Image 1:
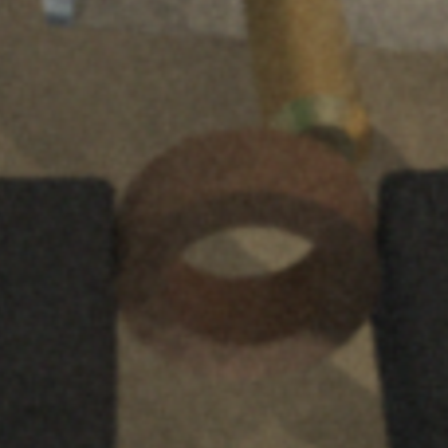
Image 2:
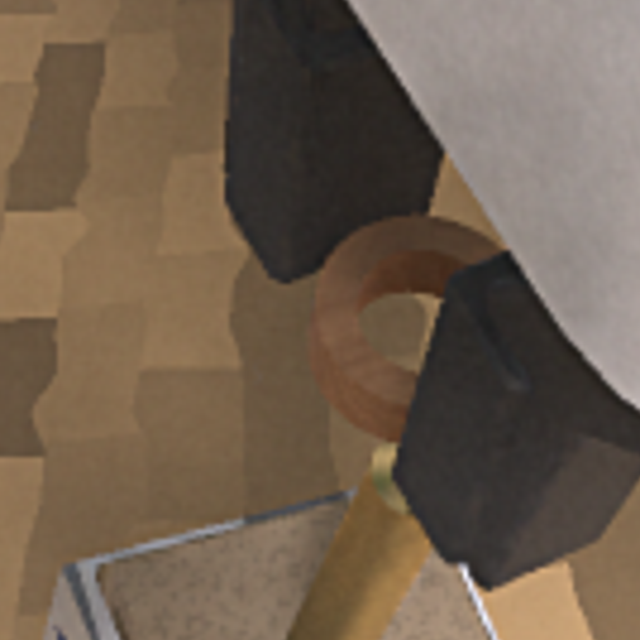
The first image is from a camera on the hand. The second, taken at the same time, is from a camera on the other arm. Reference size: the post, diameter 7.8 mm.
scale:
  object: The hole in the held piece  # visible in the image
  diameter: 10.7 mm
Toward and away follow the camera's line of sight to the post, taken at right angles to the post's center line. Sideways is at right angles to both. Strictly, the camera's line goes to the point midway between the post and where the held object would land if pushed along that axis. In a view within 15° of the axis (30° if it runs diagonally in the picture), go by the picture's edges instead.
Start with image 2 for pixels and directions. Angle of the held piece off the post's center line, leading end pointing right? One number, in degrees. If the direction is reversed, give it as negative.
5
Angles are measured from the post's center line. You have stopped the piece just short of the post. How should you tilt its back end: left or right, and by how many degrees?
Right, 5°
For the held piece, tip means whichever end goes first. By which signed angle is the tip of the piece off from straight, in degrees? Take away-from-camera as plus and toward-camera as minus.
+4°
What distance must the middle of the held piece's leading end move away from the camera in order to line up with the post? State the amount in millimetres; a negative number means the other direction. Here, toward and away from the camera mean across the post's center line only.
-4.1
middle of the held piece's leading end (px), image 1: (243, 219)
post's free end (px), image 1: (321, 152)
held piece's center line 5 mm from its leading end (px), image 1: (248, 277)
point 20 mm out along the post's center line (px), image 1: (361, 357)
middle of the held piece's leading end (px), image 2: (414, 352)
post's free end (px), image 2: (422, 466)
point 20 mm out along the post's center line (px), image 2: (495, 328)
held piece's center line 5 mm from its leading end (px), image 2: (424, 317)
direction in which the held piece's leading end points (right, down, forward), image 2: [-0.13, 0.38, 0.92]
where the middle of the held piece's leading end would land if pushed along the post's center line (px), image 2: (390, 402)
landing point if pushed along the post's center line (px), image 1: (235, 150)
